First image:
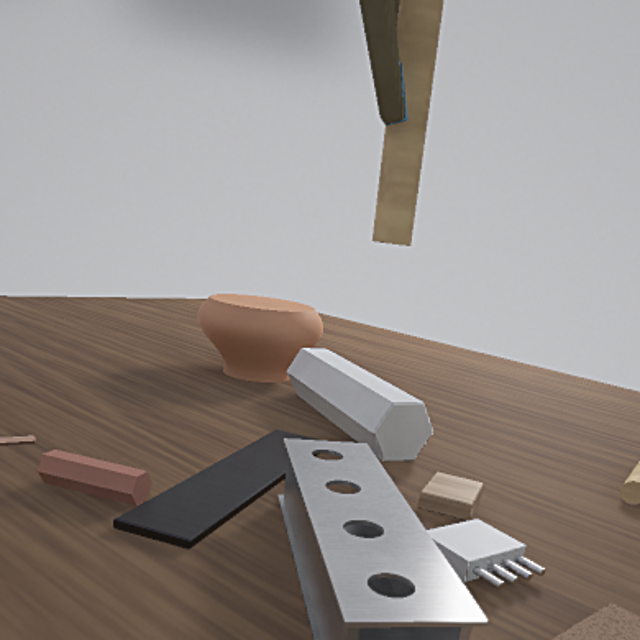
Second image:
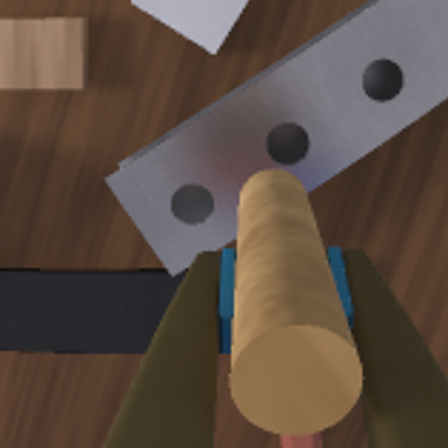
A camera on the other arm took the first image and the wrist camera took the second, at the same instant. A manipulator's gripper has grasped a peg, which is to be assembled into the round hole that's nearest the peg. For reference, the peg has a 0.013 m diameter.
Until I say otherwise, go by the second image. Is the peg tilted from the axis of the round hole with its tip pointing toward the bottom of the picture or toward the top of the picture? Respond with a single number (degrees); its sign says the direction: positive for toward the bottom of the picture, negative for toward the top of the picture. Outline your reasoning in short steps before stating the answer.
Tip at (273, 201)
50 mm back along its center line: (286, 302)
If it were straight, that would be at (294, 293)
The difference has a component of 9.0 px toward the bottom of the picture
At about 7.3 px/mm, that's 9.0 / 7.3 = 1.2 mm
Its back end leans asin(1.2 / 50) = 1° that way, so its tip points toward the top of the picture
Answer: -1
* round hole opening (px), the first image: (343, 487)
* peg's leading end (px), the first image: (391, 243)
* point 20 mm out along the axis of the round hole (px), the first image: (350, 435)
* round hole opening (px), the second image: (288, 144)
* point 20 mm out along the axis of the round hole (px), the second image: (293, 155)
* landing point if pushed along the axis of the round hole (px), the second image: (258, 136)
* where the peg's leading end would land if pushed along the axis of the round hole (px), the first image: (357, 481)
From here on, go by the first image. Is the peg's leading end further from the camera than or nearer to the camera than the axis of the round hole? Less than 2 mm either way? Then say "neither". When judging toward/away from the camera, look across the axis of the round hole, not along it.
further
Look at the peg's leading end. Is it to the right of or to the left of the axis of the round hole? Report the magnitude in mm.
right, 5.1 mm
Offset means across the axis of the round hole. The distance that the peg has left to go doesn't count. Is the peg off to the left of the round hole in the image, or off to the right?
It's off to the right.
